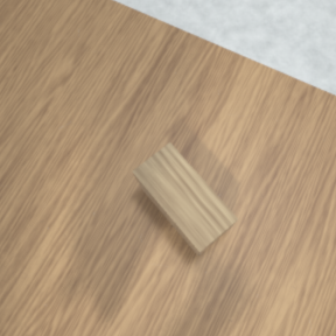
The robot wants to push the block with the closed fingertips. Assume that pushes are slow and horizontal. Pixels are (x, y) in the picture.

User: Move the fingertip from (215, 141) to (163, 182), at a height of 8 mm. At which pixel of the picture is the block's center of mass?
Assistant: (184, 202)

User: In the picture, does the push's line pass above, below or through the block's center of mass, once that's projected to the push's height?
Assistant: Above it

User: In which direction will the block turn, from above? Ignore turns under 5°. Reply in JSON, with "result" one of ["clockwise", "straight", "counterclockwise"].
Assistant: {"result": "counterclockwise"}
